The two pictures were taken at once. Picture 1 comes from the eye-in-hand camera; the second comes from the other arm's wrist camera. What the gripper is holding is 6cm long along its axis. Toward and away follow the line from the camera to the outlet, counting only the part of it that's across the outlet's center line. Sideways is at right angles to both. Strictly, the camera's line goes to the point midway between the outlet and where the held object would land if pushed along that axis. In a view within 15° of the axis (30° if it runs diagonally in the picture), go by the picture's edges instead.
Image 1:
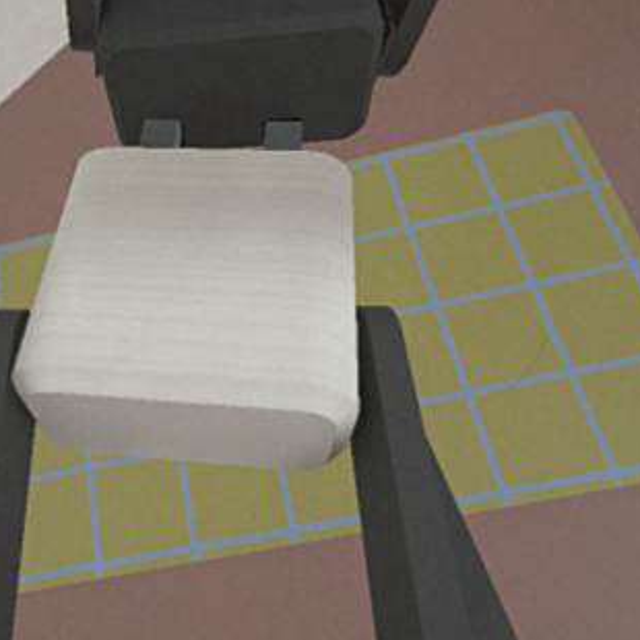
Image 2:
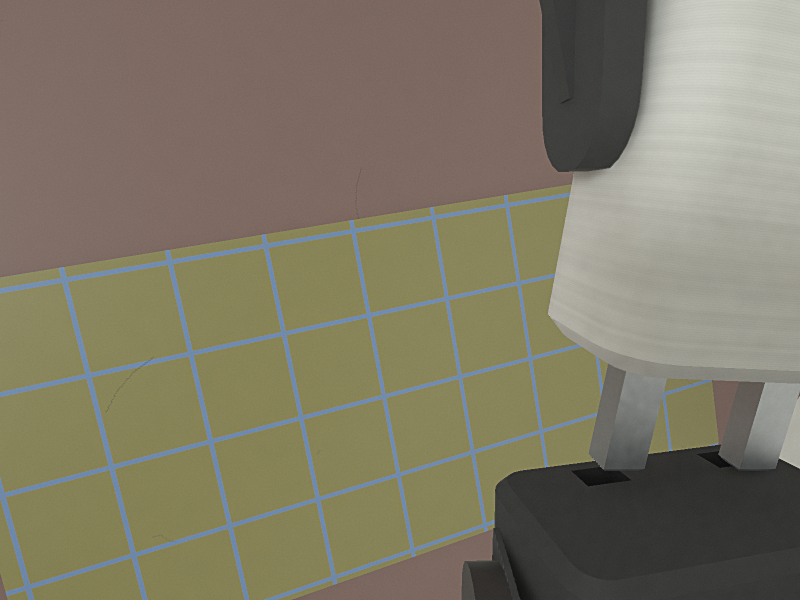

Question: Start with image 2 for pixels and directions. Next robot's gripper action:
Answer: Tilt the grasped mains plug's back end 9° left, pivoting on its tip. Shift the grasped mains plug 2 mm left and 3 mm away from the camera. Then push it straight in.

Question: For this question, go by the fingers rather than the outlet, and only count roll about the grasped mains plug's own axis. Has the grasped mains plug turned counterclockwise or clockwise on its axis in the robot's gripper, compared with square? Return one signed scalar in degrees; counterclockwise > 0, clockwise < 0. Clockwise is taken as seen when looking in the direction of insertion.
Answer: 5
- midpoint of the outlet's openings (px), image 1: [223, 133]
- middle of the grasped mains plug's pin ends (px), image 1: [222, 128]
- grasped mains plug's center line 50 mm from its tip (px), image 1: [189, 365]
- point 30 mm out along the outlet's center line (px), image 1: [230, 266]
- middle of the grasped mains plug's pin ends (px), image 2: [682, 464]
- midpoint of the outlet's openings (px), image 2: [665, 466]
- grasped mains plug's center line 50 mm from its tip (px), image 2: [778, 104]
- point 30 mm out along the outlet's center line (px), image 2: [677, 271]
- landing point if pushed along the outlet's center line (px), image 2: [681, 477]
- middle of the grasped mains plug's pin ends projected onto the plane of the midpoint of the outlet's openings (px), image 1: [222, 120]
